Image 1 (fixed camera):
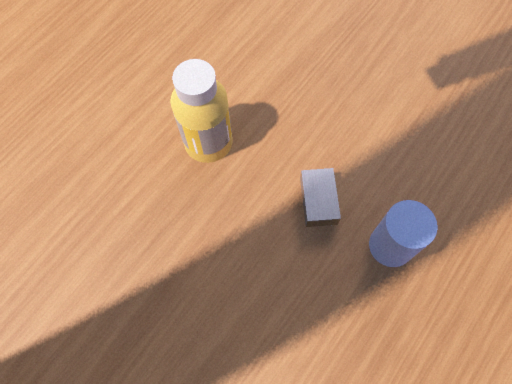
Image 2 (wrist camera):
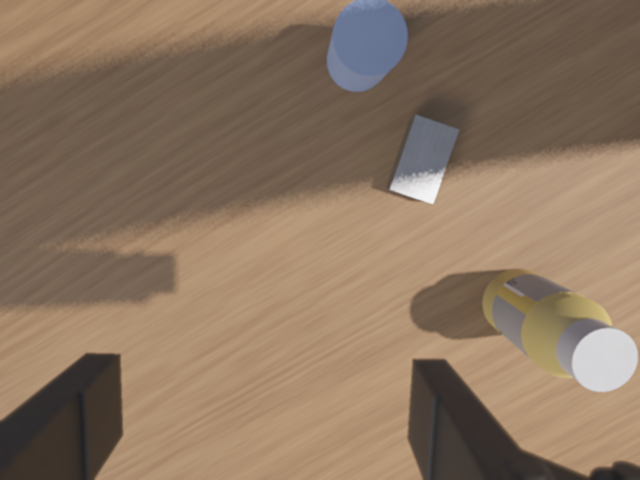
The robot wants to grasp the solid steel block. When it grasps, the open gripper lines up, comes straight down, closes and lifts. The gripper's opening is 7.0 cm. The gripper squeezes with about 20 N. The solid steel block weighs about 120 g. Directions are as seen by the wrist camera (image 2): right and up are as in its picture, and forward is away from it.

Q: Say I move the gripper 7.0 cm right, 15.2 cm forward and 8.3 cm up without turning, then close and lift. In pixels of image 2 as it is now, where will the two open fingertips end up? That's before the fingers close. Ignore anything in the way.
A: [360, 156] and [486, 160]

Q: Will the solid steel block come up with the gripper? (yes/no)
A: yes

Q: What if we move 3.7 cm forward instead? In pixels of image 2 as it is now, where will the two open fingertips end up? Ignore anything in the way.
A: [168, 358] and [388, 362]

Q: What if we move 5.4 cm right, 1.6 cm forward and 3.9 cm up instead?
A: [342, 233] and [592, 239]
